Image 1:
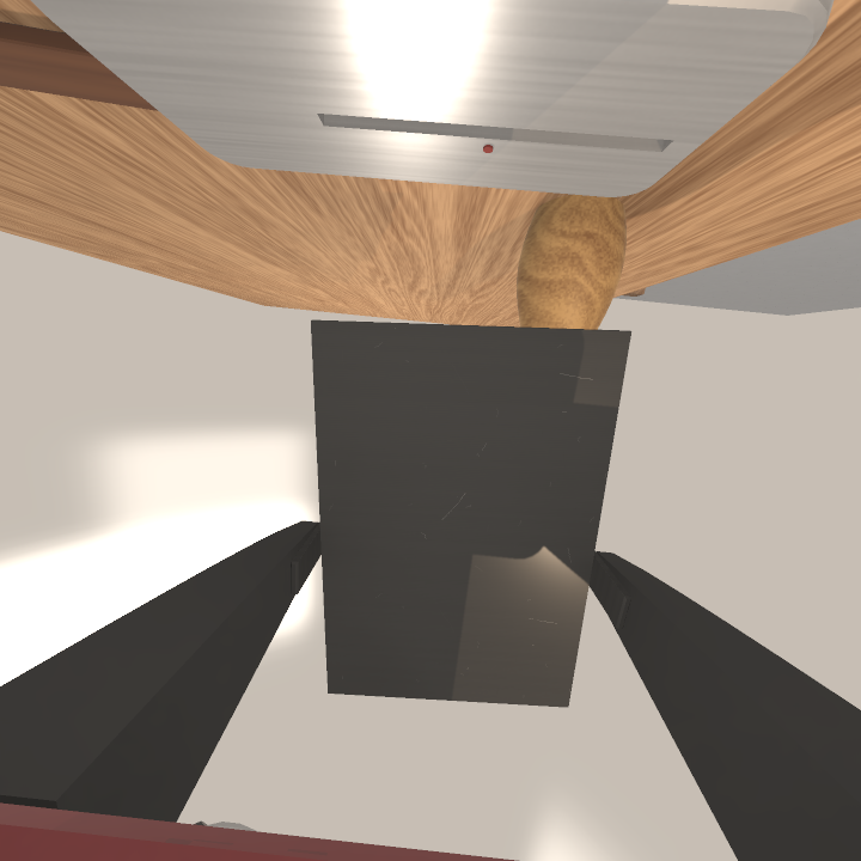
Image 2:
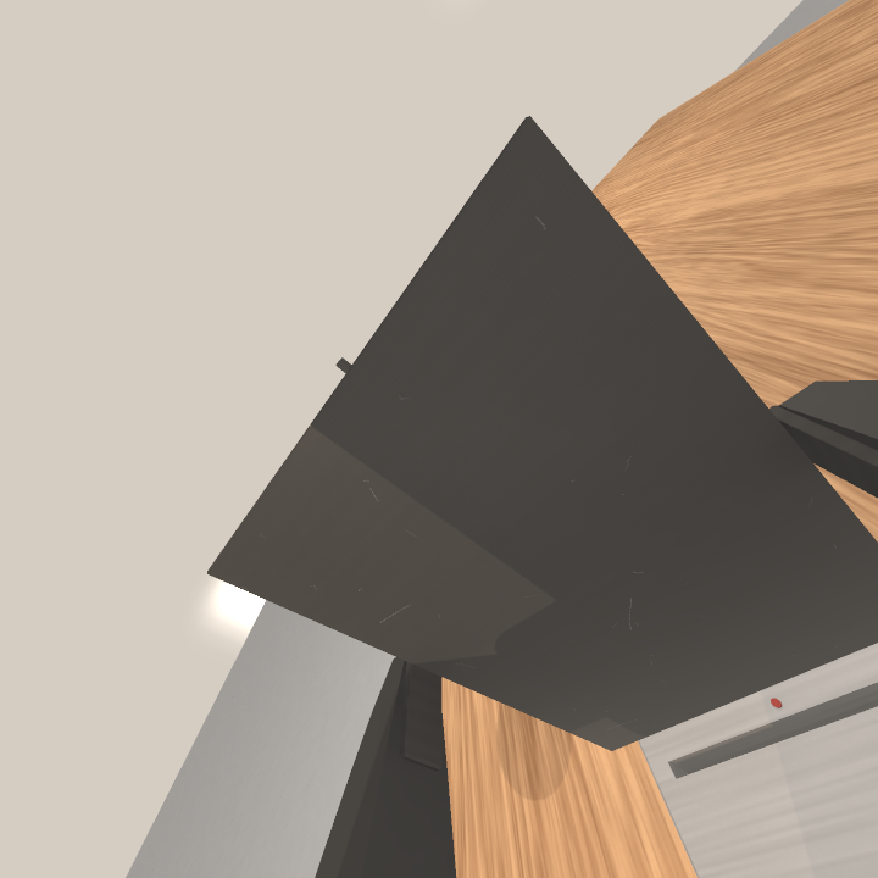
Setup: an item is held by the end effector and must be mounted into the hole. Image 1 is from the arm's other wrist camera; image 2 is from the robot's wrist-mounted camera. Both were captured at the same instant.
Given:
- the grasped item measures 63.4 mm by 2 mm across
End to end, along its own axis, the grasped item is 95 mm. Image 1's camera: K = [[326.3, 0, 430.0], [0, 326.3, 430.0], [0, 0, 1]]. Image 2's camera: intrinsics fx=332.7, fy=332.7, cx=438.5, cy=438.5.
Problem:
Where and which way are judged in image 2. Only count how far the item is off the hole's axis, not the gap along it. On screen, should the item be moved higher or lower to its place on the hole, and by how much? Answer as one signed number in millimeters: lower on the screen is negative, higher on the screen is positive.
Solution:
+3.4 mm
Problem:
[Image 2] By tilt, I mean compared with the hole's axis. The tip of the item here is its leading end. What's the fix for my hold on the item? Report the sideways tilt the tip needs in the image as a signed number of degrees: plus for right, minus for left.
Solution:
-4°
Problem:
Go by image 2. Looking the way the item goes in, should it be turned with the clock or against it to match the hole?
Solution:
Against it
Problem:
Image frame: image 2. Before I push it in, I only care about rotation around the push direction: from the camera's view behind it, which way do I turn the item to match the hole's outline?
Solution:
Counterclockwise
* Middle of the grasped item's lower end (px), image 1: (469, 325)
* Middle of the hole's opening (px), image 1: (490, 132)
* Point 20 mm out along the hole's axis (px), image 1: (477, 250)
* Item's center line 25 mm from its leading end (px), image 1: (462, 445)
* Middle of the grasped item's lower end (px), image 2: (742, 691)
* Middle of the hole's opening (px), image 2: (793, 725)
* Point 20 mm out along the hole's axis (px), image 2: (758, 696)
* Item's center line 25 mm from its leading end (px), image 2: (670, 644)
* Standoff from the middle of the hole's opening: 0.0348 m
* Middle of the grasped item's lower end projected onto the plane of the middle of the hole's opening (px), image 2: (808, 743)
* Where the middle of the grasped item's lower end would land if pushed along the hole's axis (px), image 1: (493, 119)
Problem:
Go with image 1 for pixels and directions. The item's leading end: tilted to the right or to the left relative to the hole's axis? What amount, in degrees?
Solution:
4° left
